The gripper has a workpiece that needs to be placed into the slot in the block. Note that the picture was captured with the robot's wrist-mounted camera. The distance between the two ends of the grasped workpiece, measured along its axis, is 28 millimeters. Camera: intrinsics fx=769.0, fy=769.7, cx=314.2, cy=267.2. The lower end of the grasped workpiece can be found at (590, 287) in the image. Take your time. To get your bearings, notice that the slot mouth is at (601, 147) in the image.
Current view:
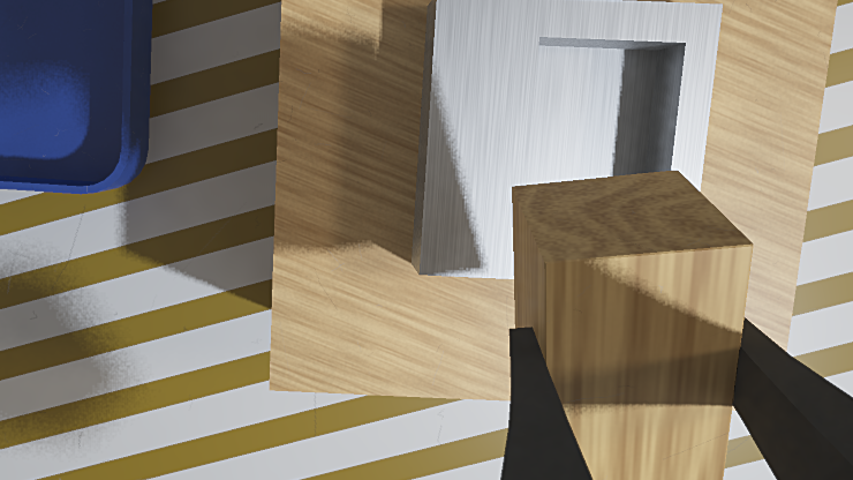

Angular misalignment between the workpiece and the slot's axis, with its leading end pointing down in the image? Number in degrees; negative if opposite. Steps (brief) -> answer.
Leading end at (590, 287)
20 mm back along its center line: (623, 352)
If it were straight, that would be at (637, 313)
The difference has a component of 41.9 px down in the image
At about 6.83 px/mm, that's 41.9 / 6.83 = 6.1 mm
Its rear end leans asin(6.1 / 20) = 18° that way, so its leading end points up in the image
Answer: -18
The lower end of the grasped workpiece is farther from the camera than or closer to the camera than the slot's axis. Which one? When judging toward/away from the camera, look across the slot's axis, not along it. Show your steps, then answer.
Leading end at (590, 287), slot at (601, 147)
Gap along the axis ≈ 42.7 mm
Pushed straight in, it lands at (526, 251)
Its miss has a component of 43.0 px closer to the camera
Scale that way ≈ 4.47 px/mm
Offset = 43.0 / 4.47 = 9.6 mm
Answer: Closer
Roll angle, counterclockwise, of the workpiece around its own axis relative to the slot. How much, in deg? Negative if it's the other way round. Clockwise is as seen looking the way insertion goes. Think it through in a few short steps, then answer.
Across its leading end, its midline runs from (514, 293) to (668, 280)
Matched to the slot, that would run from (514, 282) to (666, 291)
So it's rolled about 9° counterclockwise
Answer: 9
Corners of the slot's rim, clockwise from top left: (539, 36), (685, 42), (661, 252), (521, 246)
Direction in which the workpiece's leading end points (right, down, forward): [0.07, -0.45, 0.89]
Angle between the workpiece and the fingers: 0 degrees
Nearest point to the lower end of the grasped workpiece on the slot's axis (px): (693, 149)
